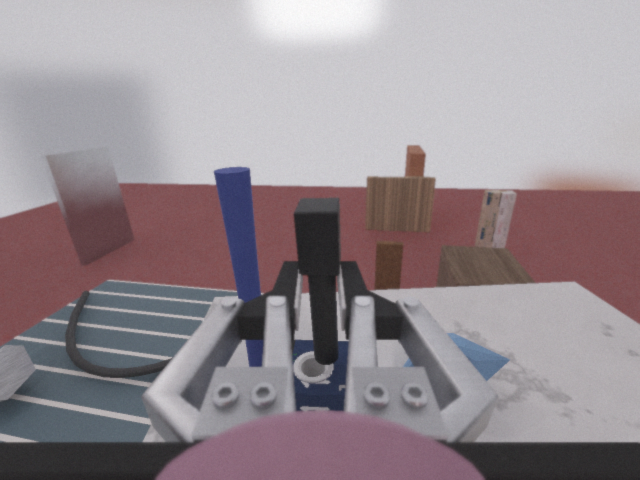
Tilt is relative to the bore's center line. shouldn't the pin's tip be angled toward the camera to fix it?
yes
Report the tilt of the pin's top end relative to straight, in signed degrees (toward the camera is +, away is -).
+3.5°
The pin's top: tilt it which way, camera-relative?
Away from the camera.
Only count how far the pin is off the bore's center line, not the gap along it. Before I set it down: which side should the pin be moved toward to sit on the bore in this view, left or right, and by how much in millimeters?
Left, 6.3 millimeters
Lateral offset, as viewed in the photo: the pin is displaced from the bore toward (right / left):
Right
